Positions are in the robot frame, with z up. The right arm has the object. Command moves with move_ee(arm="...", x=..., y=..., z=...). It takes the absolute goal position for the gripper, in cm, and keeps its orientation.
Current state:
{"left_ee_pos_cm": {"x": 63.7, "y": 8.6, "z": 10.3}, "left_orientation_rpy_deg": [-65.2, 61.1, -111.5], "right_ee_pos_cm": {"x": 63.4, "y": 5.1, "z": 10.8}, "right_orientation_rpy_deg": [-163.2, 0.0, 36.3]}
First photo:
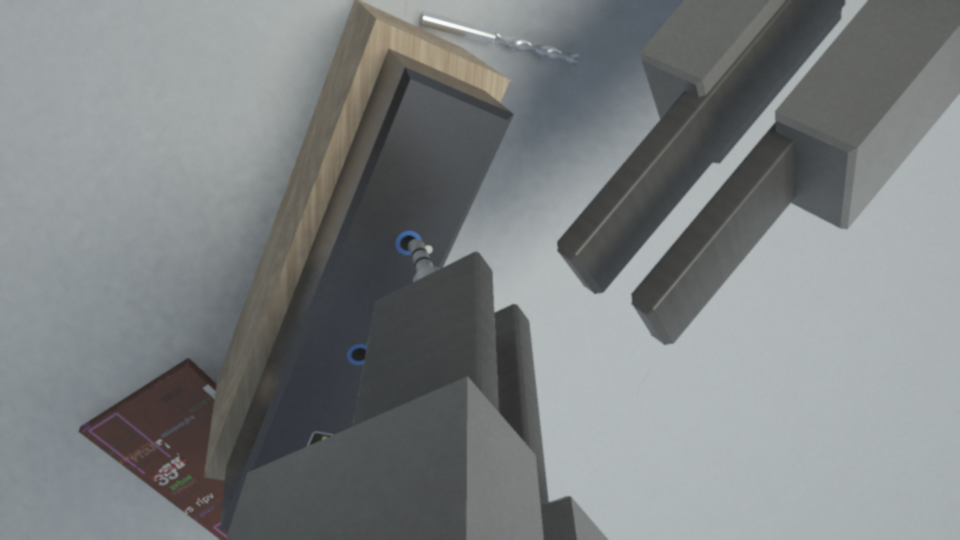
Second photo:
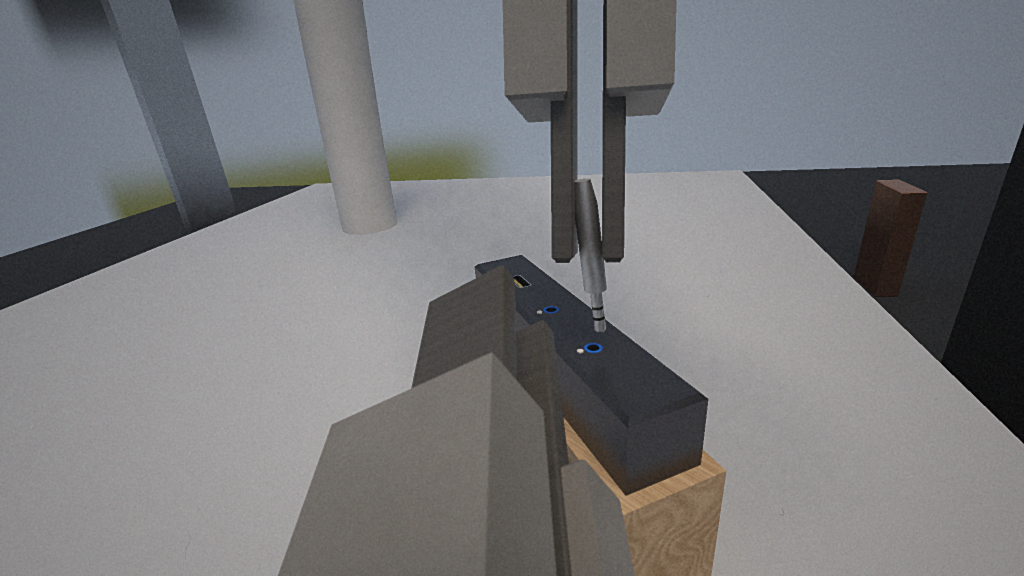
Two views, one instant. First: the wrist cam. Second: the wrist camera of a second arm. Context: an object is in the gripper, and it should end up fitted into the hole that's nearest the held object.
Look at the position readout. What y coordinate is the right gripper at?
5.1 cm
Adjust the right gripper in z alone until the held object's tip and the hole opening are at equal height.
move_ee(arm="right", x=63.4, y=5.1, z=10.0)
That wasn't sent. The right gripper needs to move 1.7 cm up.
move_ee(arm="right", x=63.4, y=5.1, z=12.5)
